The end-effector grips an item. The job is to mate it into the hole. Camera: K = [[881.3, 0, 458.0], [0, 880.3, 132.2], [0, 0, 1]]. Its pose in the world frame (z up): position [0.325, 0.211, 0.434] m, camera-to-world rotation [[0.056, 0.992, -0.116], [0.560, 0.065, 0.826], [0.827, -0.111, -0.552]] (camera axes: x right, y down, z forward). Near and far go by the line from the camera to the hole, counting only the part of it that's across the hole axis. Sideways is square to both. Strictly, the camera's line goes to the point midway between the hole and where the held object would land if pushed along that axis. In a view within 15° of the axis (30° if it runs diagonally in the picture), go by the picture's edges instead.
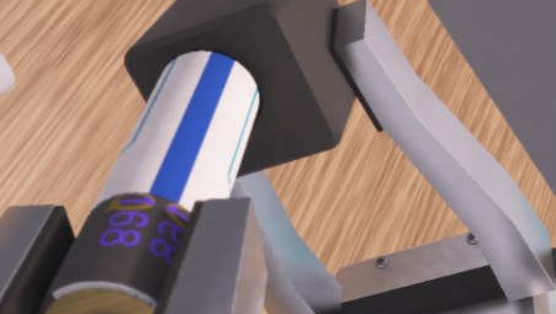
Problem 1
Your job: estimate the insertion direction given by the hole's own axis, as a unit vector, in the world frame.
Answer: [-0.58, 0.72, -0.38]
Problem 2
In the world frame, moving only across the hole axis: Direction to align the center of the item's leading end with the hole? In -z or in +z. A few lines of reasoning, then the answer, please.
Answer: Move right ≈ 0.6 mm, along [0.56, 0.69, 0.46]
Move away from the camera ≈ 2.9 mm, along [0.60, 0.06, -0.80]
z: 0.6 × 0.46 + 2.9 × -0.8 = -2.0 mm
Answer: -z
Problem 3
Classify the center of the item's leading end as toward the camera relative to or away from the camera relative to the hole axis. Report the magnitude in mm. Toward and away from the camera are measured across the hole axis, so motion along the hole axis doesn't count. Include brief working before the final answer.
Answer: Tip at (209, 93), hole at (211, 96)
Gap along the axis ≈ 3.7 mm
Pushed straight in, it lands at (214, 85)
Its miss has a component of 11.2 px toward the camera
Scale that way ≈ 3.89 px/mm
Offset = 11.2 / 3.89 = 2.9 mm
Answer: Toward, 2.9 mm
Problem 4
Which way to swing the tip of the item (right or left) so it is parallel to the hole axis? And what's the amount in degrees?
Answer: Right, 6°
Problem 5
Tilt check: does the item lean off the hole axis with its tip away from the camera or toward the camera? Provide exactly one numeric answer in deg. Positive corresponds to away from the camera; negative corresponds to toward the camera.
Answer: -1
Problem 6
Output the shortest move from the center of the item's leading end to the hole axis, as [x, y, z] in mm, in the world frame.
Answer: [2.1, 0.6, -2.0]
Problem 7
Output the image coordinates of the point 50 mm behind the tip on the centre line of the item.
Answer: (145, 247)
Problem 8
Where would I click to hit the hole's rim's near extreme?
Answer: (236, 59)
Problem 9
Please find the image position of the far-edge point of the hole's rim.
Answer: (186, 132)
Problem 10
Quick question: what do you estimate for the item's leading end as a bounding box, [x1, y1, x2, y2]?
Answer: [160, 50, 258, 133]
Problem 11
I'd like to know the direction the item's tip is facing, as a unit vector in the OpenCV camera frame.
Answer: [-0.02, -0.55, 0.83]
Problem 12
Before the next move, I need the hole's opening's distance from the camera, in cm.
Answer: 20.2 cm
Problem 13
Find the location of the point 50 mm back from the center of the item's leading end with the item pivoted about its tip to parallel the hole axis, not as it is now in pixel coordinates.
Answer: (118, 227)
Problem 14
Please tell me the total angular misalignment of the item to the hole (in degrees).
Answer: 6°
